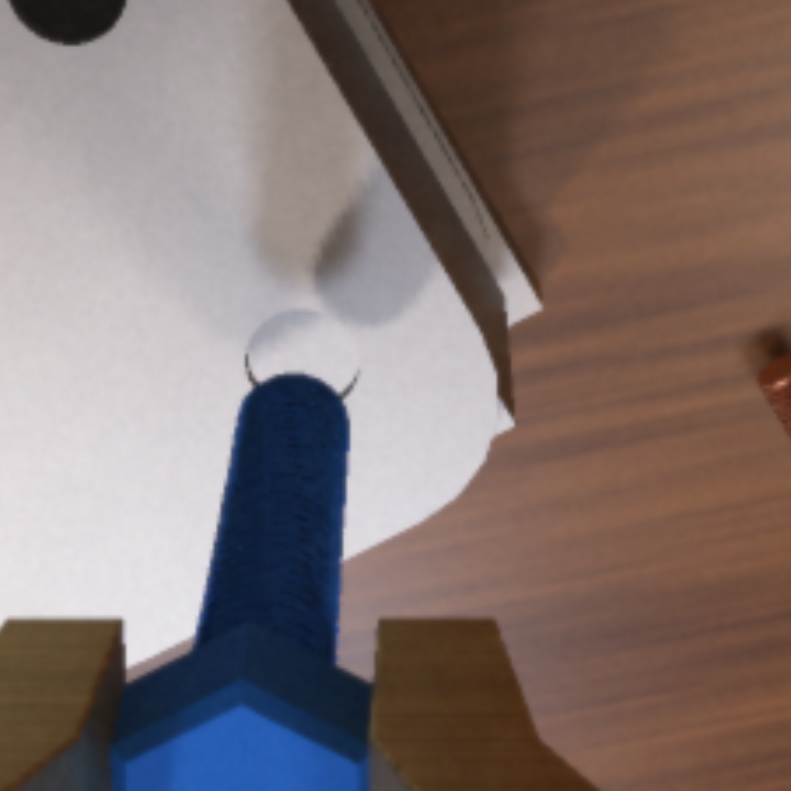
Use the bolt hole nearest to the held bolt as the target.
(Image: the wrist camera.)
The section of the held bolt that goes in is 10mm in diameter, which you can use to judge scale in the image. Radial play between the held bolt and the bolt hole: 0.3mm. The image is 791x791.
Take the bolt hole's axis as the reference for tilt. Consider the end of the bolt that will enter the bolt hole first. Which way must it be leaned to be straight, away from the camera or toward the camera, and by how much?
Toward the camera, 2°
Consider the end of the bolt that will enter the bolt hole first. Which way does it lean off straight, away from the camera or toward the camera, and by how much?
Away from the camera, 2°
